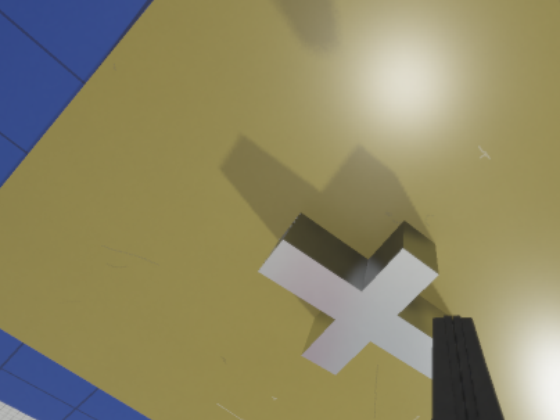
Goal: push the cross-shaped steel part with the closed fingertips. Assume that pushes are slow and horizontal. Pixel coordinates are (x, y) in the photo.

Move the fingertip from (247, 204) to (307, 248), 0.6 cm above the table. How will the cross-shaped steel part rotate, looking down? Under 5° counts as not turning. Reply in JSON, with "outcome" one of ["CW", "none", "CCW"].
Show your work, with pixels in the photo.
In the photo, it goes mostly right.
The center of mass is at (369, 298). Projected to the push's height, it's at (370, 290).
The push's line passes through the center of mass.
Pushing right, through the center of mass, slides it with almost no turn.
Answer: {"outcome": "none"}
